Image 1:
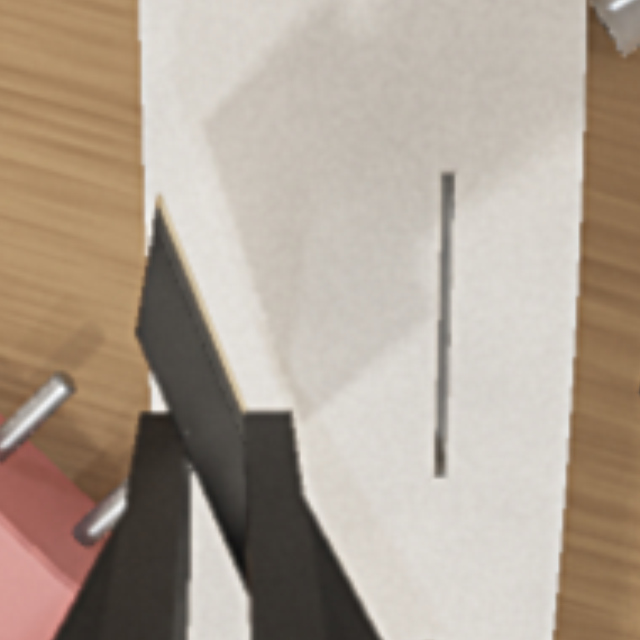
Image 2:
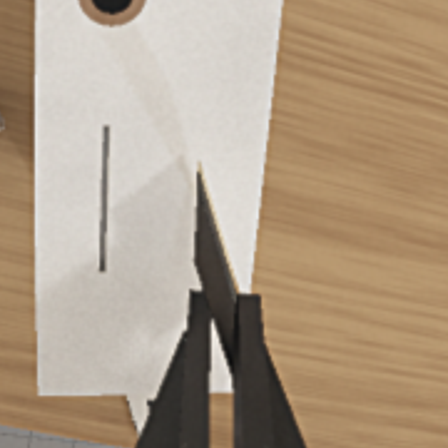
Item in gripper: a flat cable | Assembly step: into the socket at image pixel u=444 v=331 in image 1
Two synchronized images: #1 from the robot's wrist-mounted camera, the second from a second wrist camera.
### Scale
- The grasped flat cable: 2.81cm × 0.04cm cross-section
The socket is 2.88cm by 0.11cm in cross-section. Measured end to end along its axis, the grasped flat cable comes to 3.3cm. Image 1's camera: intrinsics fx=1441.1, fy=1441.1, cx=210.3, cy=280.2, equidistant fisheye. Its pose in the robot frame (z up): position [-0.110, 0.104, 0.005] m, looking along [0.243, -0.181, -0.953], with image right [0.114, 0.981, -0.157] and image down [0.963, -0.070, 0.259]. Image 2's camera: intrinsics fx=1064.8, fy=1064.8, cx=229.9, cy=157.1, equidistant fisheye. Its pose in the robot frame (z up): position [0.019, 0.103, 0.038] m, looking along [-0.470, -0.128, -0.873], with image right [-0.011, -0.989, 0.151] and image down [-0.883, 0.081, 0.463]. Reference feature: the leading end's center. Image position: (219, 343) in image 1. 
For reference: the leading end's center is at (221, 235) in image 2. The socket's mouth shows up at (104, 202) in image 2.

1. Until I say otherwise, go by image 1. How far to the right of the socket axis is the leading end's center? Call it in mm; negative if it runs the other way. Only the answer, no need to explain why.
-18.8
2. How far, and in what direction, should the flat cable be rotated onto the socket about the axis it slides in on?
19 degrees clockwise
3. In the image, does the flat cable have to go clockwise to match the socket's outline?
Yes.
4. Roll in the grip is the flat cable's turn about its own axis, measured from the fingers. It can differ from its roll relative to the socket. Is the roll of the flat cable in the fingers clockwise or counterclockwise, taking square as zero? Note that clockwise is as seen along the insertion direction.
counterclockwise
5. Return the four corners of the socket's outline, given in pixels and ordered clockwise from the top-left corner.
(441, 174), (454, 175), (445, 478), (433, 477)
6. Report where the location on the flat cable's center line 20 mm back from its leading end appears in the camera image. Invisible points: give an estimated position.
(218, 442)
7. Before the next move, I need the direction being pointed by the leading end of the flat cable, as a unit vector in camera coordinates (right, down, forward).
[0.01, -0.32, 0.95]
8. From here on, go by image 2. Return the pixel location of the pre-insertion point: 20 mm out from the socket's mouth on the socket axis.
(110, 267)
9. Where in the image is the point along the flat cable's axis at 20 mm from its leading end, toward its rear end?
(221, 298)
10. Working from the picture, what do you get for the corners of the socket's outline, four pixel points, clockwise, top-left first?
(103, 126), (110, 126), (105, 272), (98, 272)
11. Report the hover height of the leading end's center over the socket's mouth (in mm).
9.0
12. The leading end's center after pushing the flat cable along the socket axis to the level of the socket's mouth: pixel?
(214, 208)
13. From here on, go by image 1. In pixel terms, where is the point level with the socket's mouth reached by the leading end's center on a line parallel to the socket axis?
(234, 313)
